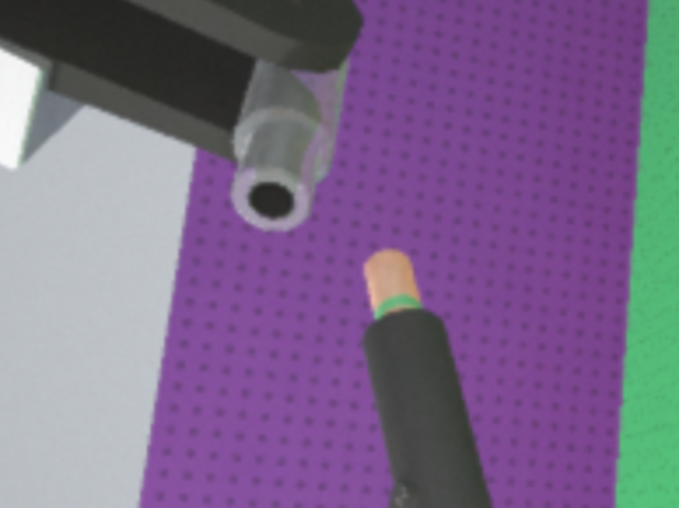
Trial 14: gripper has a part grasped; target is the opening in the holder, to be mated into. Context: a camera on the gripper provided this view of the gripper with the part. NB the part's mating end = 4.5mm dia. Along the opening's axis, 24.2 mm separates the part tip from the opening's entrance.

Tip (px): (387, 265)
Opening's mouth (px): (271, 200)
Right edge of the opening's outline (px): (293, 205)
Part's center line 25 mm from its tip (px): (436, 467)
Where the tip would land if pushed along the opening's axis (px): (398, 138)
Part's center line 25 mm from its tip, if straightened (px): (371, 453)

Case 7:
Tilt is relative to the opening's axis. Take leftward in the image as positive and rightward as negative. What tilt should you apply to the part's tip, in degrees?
-13°

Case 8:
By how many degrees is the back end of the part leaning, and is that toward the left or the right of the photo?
13°, toward the right.

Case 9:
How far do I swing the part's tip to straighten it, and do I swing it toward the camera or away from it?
4°, away from the camera

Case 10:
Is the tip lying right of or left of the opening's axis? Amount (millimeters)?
Right, 13.2 mm

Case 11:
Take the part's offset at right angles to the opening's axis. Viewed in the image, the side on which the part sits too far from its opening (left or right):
Right

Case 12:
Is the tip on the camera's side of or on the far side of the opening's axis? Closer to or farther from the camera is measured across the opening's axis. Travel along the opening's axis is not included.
Camera's side
